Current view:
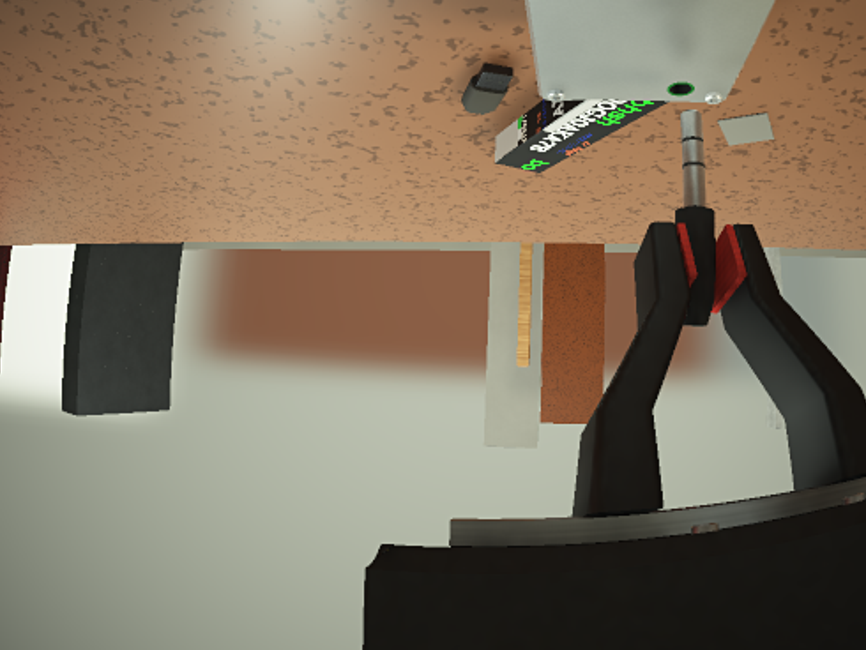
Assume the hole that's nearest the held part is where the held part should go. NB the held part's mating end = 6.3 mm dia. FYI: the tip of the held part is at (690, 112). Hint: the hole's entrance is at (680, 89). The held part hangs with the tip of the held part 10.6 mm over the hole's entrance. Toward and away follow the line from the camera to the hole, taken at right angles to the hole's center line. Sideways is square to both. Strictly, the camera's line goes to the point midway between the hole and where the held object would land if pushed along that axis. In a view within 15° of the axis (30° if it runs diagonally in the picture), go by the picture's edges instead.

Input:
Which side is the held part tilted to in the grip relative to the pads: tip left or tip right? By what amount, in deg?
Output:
right, 4 degrees

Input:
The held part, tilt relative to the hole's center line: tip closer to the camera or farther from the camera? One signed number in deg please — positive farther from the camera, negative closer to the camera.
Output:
-1

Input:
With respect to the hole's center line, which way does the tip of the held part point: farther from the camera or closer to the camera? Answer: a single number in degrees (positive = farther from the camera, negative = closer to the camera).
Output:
-1

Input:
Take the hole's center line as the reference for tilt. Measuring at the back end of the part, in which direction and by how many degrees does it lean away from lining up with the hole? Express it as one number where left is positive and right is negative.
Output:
+3°

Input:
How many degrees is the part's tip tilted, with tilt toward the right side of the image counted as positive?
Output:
3°

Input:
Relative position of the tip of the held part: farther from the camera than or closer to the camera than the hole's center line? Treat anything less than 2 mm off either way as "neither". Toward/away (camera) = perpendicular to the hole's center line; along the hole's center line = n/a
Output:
closer

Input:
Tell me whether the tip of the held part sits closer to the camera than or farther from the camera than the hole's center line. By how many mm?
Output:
closer, 4.4 mm
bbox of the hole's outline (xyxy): [669, 83, 691, 94]
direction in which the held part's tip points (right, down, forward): [0.07, -0.99, 0.15]
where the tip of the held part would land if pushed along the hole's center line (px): (686, 81)
